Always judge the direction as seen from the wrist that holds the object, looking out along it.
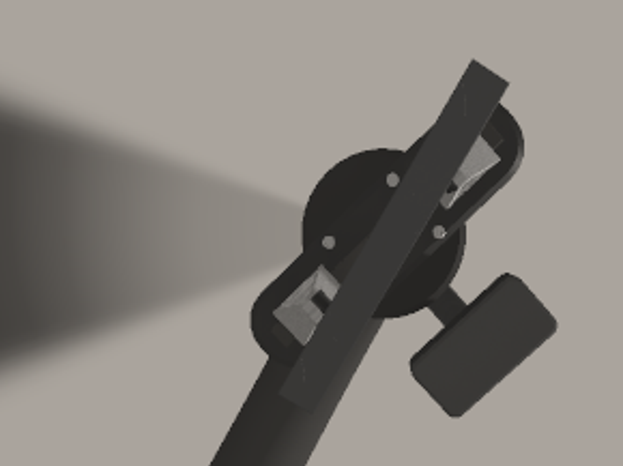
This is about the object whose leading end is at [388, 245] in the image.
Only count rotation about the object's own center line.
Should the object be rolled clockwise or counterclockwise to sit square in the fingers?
counterclockwise
